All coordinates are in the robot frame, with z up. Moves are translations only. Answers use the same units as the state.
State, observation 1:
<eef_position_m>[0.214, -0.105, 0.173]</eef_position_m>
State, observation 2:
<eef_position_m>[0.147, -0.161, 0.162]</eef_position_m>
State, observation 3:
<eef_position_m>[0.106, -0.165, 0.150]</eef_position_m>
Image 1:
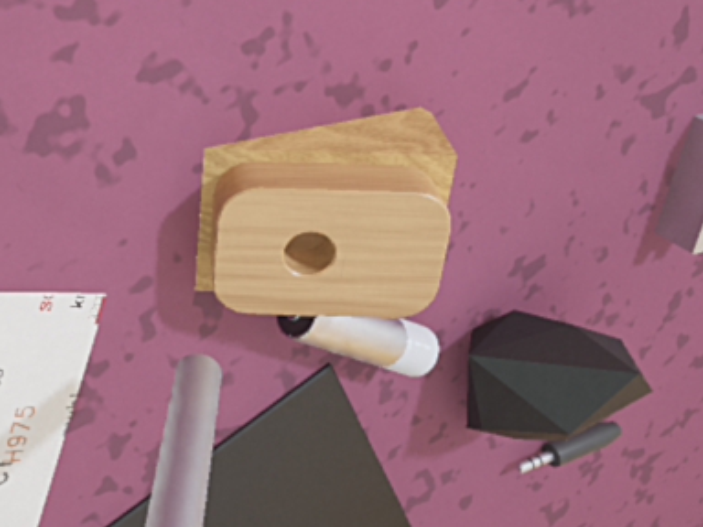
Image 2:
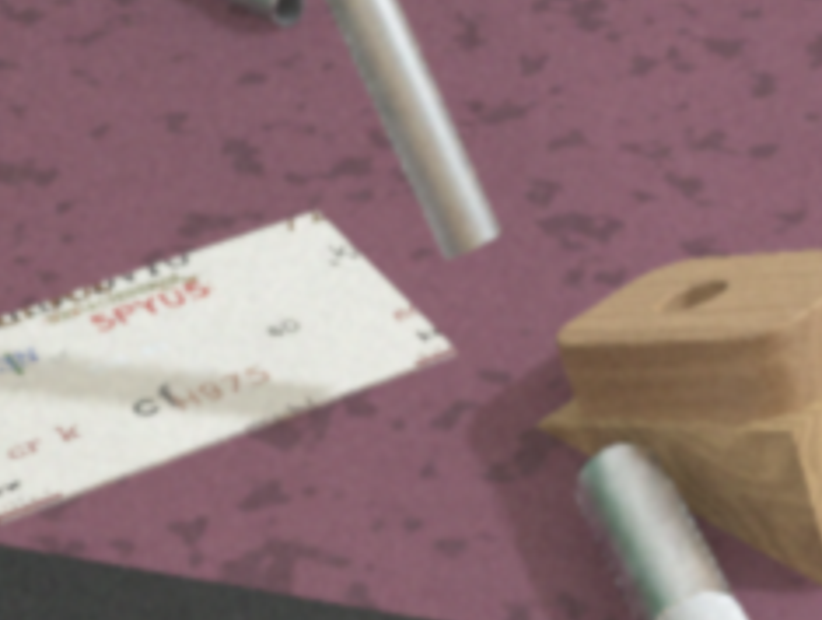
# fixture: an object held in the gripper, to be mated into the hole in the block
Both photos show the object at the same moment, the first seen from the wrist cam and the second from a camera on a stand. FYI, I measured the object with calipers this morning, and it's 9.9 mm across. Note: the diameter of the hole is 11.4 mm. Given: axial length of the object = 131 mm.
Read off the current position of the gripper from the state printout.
[0.106, -0.165, 0.150]
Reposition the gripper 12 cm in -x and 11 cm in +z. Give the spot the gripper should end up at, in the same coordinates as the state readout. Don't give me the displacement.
[-0.014, -0.165, 0.260]
